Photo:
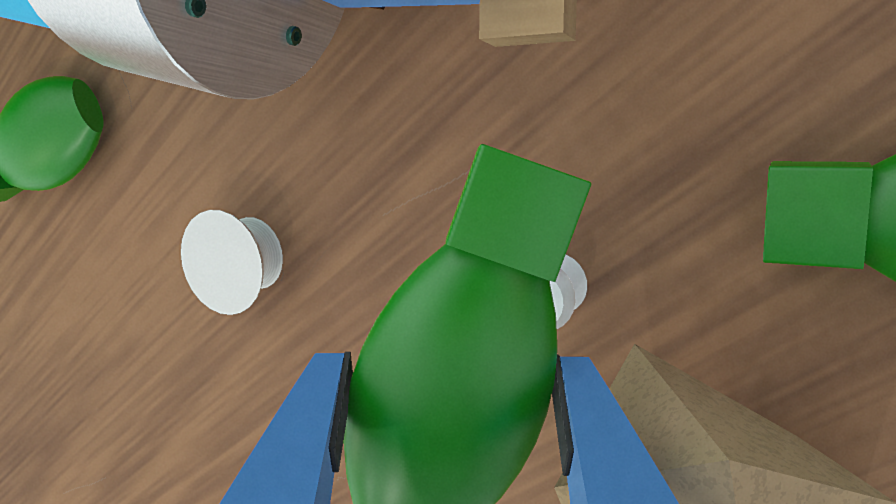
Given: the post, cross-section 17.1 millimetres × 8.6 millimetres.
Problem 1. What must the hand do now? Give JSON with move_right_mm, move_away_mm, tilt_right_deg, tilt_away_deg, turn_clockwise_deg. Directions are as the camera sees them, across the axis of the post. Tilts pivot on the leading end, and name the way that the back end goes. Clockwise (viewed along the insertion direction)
{"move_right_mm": -1.7, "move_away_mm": 0.2, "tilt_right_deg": 18, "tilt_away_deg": 2, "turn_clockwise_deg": -25}
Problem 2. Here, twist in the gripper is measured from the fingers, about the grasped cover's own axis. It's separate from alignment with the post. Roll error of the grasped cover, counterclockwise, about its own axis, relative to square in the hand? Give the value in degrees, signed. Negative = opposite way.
0.1
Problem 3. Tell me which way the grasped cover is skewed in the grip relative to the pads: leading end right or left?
Right
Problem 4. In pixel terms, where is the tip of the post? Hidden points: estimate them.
(527, 39)
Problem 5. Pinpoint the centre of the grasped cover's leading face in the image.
(533, 163)
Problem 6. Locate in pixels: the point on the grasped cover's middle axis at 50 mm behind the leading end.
(450, 392)
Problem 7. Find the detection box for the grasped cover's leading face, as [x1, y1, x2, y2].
[478, 142, 593, 182]
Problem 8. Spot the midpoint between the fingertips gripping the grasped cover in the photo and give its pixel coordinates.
(451, 364)
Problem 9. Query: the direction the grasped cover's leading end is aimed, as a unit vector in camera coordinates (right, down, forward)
[0.33, -0.94, -0.10]
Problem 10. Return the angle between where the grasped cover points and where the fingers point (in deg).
59.5°
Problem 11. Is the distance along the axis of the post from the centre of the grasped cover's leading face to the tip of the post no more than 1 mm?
No
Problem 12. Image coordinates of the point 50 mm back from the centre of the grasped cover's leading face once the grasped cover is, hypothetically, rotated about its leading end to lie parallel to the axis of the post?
(526, 406)
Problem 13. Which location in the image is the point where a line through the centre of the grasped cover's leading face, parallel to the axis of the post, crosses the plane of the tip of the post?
(536, 39)
